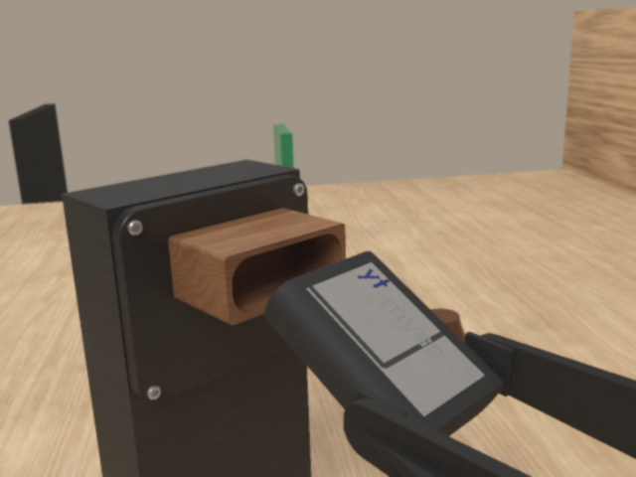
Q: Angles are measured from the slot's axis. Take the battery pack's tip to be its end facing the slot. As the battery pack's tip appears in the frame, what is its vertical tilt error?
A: Tip tilted up
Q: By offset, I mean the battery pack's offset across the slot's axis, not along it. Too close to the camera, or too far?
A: Too far.
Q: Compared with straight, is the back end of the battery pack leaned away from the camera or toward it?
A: Away from the camera
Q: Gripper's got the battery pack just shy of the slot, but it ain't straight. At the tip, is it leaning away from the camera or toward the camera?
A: Toward
